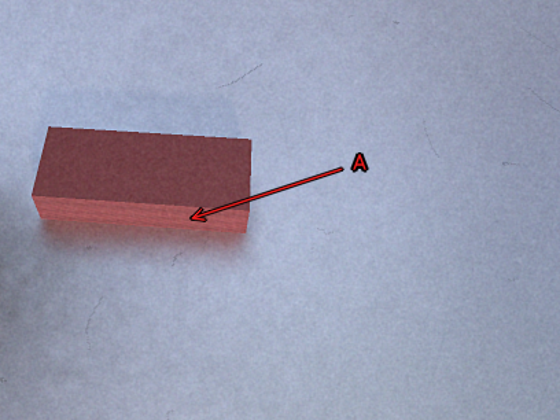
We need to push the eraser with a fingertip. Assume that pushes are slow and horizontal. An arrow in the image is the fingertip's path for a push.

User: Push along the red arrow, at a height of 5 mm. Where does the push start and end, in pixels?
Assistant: From [341, 169] to [192, 218]

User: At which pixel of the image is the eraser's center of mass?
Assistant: [145, 179]

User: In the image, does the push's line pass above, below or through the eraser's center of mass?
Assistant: Below it

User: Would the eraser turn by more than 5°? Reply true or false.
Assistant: true
